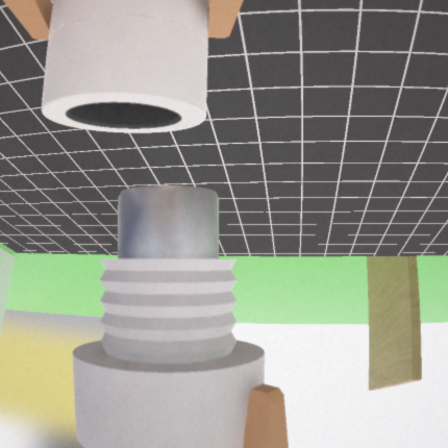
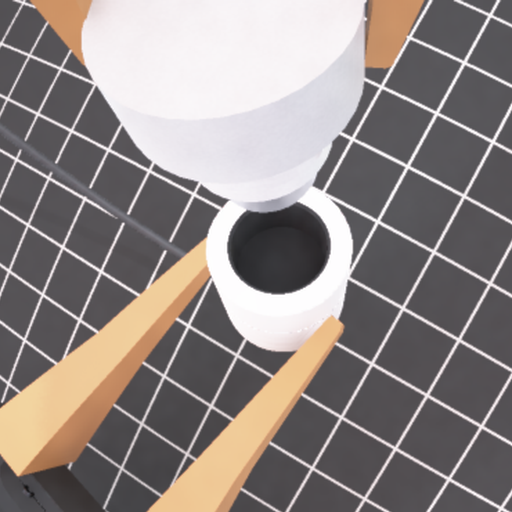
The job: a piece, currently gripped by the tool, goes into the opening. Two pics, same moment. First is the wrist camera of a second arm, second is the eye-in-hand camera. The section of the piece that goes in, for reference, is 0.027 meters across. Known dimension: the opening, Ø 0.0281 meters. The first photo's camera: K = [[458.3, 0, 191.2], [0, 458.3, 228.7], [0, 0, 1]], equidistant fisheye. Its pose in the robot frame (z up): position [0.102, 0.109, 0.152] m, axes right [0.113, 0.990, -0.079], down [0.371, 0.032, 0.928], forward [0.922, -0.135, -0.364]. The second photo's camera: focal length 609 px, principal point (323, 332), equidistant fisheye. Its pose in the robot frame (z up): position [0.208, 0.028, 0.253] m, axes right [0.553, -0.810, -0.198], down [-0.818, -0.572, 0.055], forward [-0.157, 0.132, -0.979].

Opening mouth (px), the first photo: (123, 117)
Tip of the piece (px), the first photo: (168, 193)
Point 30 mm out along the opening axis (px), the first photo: (118, 234)
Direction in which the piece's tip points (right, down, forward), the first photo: [0.00, -1.00, 0.07]
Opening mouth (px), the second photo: (278, 245)
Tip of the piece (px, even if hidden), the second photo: (267, 168)
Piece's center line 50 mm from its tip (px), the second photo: (233, 52)
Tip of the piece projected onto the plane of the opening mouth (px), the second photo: (271, 200)
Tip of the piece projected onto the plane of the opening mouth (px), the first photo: (170, 124)

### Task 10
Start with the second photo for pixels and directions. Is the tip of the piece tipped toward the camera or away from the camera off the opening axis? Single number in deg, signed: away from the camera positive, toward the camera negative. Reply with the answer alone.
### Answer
2

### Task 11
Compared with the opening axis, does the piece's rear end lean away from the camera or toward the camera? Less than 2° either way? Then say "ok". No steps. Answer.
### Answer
ok

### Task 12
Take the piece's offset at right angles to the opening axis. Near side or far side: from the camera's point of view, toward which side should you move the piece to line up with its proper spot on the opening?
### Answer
Near side

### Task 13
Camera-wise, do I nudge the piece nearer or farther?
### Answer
nearer

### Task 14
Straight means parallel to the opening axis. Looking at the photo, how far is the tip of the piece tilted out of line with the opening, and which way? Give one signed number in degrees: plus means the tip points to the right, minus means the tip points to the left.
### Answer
5°

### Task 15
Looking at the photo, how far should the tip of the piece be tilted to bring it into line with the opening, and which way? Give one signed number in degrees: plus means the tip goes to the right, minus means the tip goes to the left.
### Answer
-5°

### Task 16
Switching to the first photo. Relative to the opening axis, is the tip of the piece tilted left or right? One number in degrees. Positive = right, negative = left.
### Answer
-1

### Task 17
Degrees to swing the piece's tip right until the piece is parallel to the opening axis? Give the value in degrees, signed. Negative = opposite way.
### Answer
1

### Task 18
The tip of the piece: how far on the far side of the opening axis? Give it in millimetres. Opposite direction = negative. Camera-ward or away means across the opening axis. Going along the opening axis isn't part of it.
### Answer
7.4

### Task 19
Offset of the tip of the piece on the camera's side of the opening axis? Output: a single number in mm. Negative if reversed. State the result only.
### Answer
-7.4
